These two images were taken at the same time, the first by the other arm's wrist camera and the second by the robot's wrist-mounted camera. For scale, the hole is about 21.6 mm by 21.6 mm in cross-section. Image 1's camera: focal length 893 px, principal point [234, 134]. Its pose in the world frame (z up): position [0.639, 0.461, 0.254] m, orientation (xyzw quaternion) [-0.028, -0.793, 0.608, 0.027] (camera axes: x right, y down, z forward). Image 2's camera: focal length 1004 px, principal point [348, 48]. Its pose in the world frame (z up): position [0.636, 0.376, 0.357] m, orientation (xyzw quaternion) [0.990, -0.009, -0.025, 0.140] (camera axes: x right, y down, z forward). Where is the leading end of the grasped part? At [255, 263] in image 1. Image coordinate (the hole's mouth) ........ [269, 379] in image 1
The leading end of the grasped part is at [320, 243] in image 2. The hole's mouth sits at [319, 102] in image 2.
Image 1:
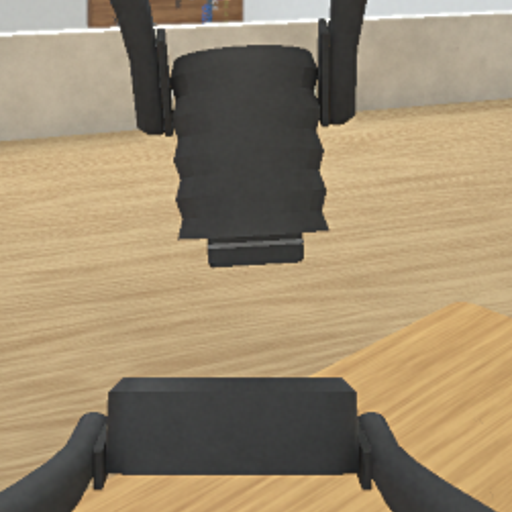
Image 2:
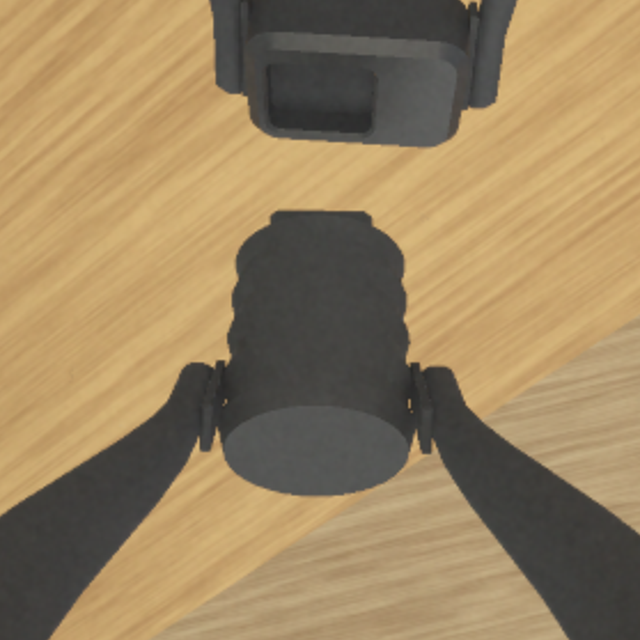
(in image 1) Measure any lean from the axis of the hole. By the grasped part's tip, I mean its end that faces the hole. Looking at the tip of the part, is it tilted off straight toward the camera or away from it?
Away

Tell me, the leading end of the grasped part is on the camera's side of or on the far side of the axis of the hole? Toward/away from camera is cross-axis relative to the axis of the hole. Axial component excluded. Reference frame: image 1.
far side

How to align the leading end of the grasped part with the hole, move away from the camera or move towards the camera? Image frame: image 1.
towards

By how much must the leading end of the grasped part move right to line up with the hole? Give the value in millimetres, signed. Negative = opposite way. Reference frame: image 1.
2.6

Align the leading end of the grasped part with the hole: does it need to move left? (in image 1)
no

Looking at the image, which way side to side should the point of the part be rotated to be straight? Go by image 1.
Left

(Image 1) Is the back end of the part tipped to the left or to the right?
left
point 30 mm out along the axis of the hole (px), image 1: [267, 225]
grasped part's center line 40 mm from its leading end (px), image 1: [243, 80]
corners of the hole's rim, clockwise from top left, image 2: [265, 64], [374, 71], [370, 137], [269, 130]
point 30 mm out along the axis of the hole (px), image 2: [307, 228]
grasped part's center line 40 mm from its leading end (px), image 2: [316, 425]
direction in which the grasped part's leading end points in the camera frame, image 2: [-0.01, -0.61, 0.79]
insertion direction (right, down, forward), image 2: [0.06, -0.74, 0.67]
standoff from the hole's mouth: 24.5 mm
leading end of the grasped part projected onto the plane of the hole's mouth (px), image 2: [329, 143]
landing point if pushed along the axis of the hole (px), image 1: [256, 381]
